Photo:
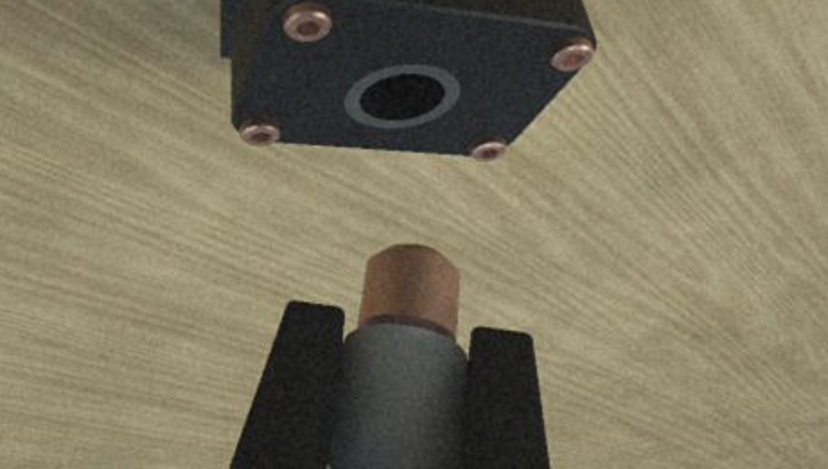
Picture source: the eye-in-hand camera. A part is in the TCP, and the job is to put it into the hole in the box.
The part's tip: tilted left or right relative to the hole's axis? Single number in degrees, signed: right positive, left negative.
+13
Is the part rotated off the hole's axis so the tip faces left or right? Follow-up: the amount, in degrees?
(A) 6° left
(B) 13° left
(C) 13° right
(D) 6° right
C
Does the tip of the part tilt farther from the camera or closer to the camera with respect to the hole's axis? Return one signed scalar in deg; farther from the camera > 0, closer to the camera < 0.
+8
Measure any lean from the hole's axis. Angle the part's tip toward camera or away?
toward
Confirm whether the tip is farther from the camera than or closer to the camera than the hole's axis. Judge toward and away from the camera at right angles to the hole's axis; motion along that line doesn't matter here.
farther
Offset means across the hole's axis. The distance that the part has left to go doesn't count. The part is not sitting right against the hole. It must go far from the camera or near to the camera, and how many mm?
Near to the camera, by 1.4 mm.
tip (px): (414, 259)
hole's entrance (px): (402, 97)
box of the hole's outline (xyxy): [359, 73, 445, 120]
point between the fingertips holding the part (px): (402, 375)
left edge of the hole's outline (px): (359, 104)
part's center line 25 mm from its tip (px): (395, 436)
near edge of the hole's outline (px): (398, 74)
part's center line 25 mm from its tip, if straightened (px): (442, 442)
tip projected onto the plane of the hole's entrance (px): (390, 104)
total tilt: 16°
